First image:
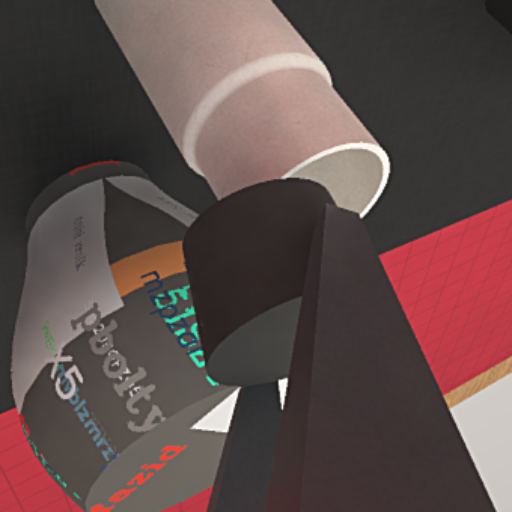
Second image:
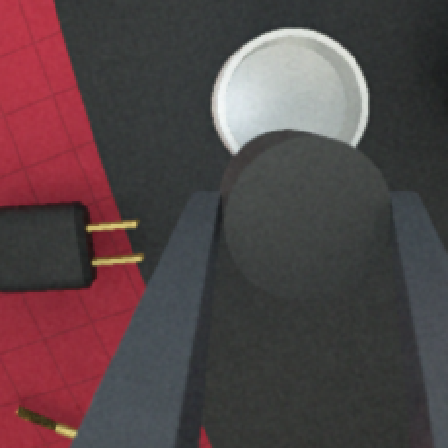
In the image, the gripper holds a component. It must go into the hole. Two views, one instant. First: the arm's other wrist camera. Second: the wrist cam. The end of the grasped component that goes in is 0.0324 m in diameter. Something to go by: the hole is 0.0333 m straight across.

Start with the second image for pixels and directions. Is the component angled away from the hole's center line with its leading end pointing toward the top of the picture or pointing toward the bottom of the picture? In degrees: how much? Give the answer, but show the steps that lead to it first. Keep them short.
Leading end at [285, 193]
20 mm back along its center line: [306, 215]
If it were straight, that would be at [294, 205]
The difference has a component of 11.0 px toward the bottom of the picture
At about 4.81 px/mm, that's 11.0 / 4.81 = 2.3 mm
Its back end leans asin(2.3 / 20) = 7° that way, so its leading end points toward the top of the picture
Final answer: 7° up
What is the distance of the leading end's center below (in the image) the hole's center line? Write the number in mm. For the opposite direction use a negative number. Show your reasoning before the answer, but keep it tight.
Leading end at [285, 193], hole at [294, 104]
Gap along the axis ≈ 5.6 mm
Pushed straight in, it lands at [283, 190]
Its miss has a component of 86.1 px toward the bottom of the picture
Scale that way ≈ 4.15 px/mm
Offset = 86.1 / 4.15 = 20.7 mm
Final answer: 20.7
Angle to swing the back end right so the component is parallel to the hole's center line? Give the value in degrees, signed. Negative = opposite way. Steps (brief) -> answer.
Leading end at [285, 193]
20 mm back along its center line: [306, 215]
If it were straight, that would be at [294, 205]
The difference has a component of 12.1 px right
At about 4.91 px/mm, that's 12.1 / 4.91 = 2.5 mm
Its back end leans asin(2.5 / 20) = 7° that way, so its leading end points left
Final answer: -7
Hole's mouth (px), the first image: [319, 204]
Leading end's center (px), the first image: [258, 226]
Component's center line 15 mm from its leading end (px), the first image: [284, 295]
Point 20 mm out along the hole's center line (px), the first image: [369, 276]
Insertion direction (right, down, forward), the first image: [-0.49, -0.63, 0.61]
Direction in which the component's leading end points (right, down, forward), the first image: [-0.34, -0.72, 0.61]
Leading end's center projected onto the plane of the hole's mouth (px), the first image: [245, 205]
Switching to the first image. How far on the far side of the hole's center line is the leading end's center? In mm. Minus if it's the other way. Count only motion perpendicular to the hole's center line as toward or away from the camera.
-16.5
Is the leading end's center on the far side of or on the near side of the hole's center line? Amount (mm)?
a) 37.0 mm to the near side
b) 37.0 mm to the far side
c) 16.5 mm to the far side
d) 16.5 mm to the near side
d
